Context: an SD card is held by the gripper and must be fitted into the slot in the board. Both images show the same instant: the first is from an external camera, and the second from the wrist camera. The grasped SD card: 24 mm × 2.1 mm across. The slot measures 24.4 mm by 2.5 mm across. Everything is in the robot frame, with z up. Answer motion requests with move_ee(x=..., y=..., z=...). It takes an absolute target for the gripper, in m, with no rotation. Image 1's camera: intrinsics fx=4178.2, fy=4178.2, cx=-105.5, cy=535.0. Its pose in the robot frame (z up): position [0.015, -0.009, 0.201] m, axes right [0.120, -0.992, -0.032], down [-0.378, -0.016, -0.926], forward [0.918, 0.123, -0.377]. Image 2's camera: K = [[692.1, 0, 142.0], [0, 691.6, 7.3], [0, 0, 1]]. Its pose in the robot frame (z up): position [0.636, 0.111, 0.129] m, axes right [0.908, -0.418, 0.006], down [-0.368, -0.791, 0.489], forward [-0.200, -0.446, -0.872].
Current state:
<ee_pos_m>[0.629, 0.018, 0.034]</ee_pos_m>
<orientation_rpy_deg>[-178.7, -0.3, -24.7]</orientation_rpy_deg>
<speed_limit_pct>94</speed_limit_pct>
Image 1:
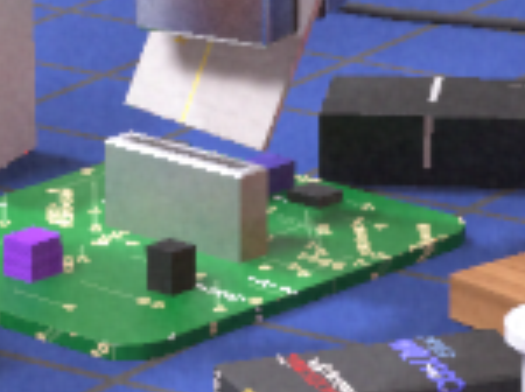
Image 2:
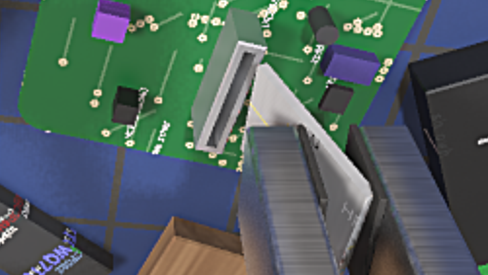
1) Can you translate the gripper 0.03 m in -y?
move_ee(x=0.629, y=-0.012, z=0.034)
